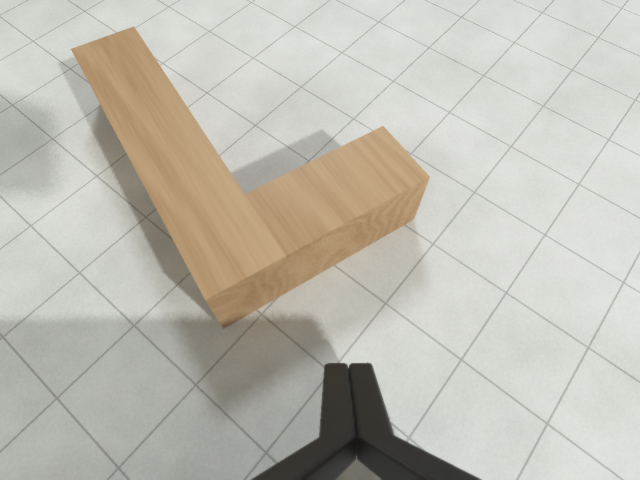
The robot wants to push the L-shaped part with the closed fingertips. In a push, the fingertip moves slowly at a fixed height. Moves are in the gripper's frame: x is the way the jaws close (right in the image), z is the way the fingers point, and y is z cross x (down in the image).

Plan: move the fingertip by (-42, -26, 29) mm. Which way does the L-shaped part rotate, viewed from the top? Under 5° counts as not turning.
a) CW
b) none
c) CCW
a

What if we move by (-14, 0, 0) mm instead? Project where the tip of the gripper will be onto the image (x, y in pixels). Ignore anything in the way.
(303, 375)

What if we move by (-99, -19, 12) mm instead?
(37, 306)
